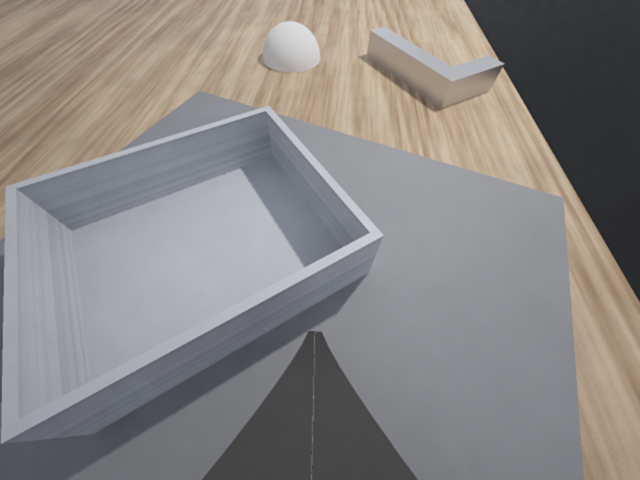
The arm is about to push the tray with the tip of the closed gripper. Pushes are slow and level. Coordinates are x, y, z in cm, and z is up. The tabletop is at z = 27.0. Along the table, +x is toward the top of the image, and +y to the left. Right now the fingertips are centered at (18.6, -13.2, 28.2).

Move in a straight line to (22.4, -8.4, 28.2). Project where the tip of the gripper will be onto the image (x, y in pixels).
(220, 258)

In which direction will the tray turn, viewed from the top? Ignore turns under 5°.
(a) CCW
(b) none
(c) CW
b

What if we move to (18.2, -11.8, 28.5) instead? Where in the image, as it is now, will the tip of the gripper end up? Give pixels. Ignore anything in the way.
(281, 348)

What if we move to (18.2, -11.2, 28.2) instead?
(266, 350)

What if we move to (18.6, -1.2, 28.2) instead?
(27, 337)
